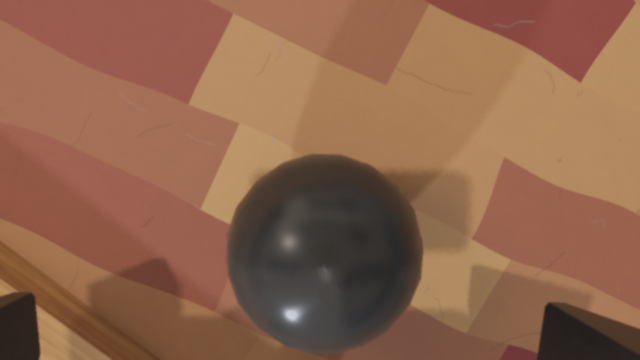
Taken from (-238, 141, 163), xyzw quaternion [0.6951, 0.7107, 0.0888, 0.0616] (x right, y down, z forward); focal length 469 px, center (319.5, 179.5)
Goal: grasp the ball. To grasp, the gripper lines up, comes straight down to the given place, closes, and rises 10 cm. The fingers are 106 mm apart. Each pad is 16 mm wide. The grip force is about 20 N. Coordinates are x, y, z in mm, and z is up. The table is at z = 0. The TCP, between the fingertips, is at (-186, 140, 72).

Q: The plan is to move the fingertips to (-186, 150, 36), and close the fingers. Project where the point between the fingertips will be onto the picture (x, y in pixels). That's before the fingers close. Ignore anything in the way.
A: (331, 262)

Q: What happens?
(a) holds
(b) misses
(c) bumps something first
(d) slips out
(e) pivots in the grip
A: a

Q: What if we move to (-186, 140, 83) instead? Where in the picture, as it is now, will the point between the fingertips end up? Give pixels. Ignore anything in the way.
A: (294, 358)

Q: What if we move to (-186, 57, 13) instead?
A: (43, 233)

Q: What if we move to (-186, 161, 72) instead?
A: (391, 330)

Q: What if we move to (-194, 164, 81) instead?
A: (418, 316)

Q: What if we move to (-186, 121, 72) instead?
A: (202, 329)

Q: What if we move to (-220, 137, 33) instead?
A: (285, 144)

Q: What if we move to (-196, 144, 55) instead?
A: (312, 256)
